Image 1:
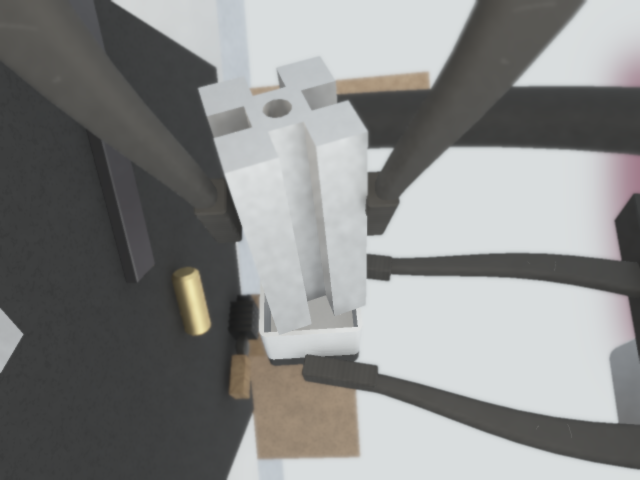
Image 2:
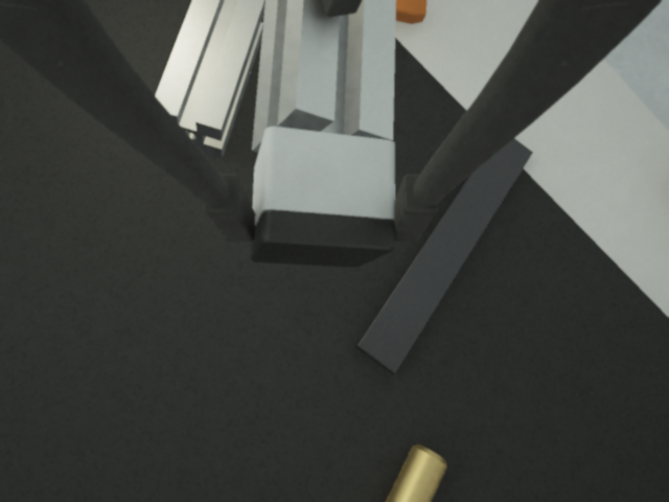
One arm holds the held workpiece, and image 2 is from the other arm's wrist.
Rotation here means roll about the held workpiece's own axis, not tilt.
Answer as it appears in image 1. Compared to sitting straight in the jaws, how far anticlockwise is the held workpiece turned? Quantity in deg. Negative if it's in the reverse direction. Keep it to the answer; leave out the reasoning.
16
